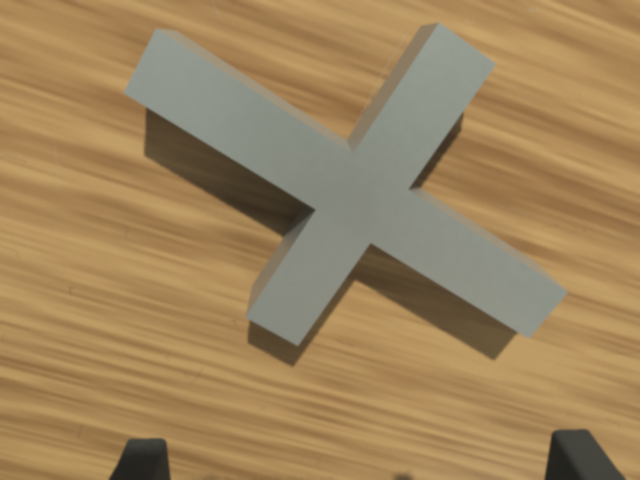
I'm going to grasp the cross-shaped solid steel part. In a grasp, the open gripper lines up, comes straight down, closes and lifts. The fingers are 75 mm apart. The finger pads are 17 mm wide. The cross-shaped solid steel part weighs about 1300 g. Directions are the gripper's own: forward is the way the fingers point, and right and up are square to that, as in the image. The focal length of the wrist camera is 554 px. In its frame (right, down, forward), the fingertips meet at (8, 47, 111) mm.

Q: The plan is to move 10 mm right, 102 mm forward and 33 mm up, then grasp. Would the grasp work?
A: Yes.

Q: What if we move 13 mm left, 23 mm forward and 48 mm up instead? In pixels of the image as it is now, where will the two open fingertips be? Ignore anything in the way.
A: (110, 212) and (467, 208)
